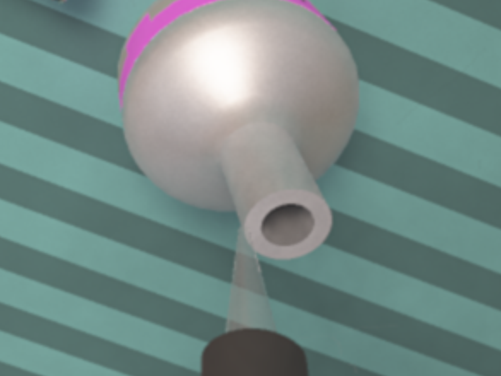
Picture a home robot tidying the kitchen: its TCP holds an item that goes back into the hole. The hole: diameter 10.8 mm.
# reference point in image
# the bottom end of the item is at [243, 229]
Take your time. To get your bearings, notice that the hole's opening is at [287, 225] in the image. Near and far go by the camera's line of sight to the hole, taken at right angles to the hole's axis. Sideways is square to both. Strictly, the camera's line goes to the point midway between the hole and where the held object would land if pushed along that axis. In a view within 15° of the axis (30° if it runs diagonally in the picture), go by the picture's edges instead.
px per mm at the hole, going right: 5.0
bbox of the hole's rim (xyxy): [260, 203, 314, 246]
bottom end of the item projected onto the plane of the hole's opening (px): [232, 195]
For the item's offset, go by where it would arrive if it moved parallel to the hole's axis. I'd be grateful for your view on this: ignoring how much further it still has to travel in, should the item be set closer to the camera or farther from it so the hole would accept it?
farther
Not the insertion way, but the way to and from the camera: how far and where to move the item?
11.6 mm farther from the camera
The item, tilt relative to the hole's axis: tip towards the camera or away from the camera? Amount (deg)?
6° towards
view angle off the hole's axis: 36°
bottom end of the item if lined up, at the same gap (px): [303, 260]
